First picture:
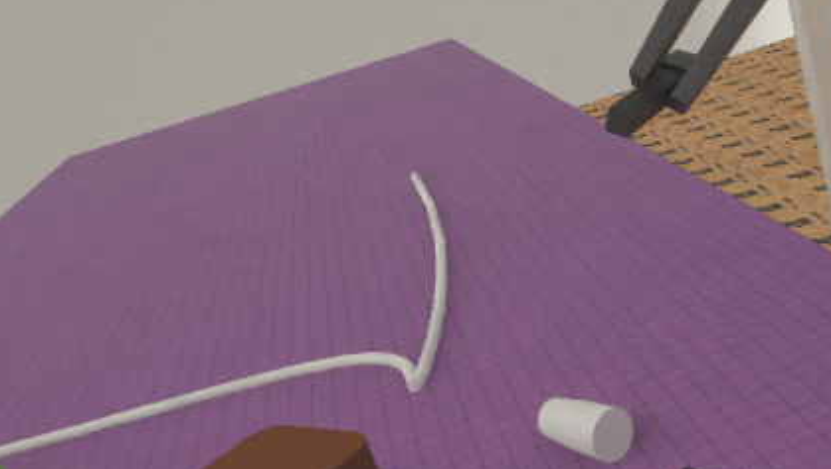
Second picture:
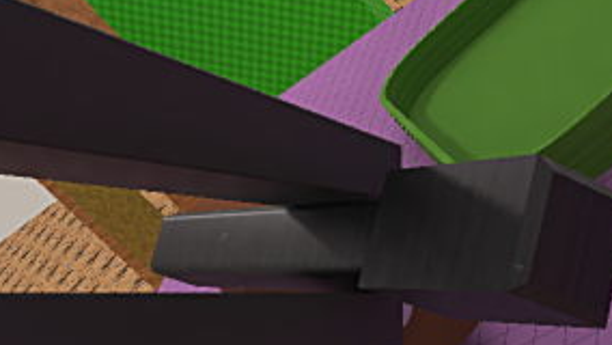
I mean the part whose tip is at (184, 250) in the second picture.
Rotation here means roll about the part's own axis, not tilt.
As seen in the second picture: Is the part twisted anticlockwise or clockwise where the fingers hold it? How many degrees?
clockwise, 16.3°

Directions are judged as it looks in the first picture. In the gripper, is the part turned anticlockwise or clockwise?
anticlockwise

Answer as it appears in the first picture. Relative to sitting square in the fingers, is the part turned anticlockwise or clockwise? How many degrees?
anticlockwise, 16.3°
